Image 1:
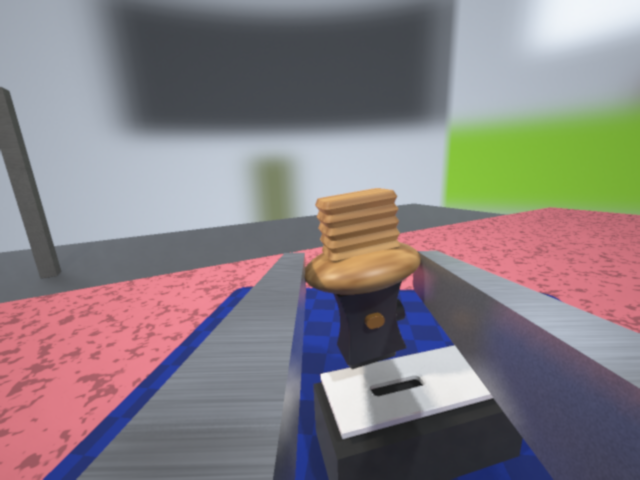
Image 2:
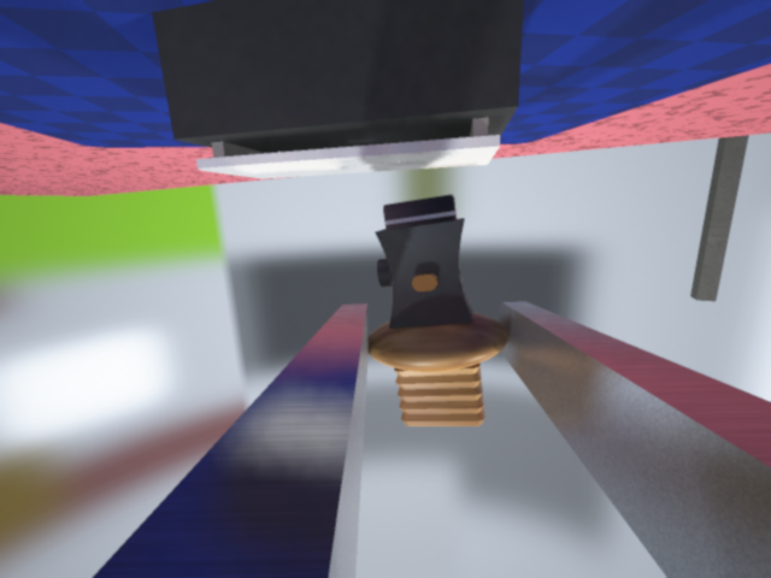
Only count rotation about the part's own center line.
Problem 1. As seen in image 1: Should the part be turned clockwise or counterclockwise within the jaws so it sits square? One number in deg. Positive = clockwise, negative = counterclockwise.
13

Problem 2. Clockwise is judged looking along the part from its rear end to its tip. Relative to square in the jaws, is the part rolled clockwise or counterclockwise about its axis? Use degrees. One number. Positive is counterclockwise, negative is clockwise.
13

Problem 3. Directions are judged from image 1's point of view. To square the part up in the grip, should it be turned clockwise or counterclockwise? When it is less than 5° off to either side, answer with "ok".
clockwise

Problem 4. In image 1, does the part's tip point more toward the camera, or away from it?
away

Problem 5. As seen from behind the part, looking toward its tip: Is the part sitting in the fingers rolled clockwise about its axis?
no
